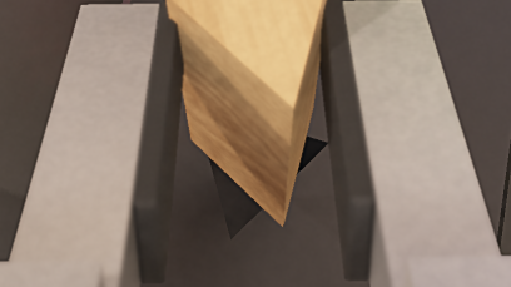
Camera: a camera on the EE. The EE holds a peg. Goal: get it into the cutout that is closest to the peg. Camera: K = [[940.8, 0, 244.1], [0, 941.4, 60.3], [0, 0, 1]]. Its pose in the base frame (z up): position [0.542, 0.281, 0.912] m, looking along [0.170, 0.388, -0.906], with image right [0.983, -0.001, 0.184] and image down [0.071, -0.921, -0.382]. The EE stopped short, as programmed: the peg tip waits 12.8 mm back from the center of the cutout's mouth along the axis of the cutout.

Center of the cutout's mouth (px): (251, 159)
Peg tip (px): (262, 157)
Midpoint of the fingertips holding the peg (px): (251, 33)
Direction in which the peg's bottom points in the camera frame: [0.01, 0.43, 0.90]
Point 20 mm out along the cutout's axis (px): (278, 120)
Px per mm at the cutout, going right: 6.0
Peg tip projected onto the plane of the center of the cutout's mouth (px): (246, 180)

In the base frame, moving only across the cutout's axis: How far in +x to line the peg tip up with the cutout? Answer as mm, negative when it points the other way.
1

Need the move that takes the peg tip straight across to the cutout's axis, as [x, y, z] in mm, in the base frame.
[0.9, 3.4, 0.0]

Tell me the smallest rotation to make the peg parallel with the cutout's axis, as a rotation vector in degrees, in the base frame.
[3, 11, 0]

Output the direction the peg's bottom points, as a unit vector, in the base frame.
[0.20, -0.05, -0.98]

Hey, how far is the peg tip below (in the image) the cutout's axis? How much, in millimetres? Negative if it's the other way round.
3

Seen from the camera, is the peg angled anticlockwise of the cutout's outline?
Yes

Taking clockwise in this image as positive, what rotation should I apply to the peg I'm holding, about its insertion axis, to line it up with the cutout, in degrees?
+29°

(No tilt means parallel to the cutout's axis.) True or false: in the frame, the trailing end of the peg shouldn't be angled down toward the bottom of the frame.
False

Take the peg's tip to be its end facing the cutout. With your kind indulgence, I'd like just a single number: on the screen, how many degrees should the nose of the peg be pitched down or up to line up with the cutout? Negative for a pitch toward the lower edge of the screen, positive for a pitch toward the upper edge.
+3°

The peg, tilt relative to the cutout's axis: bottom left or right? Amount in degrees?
Right, 11°

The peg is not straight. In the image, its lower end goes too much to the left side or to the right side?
right
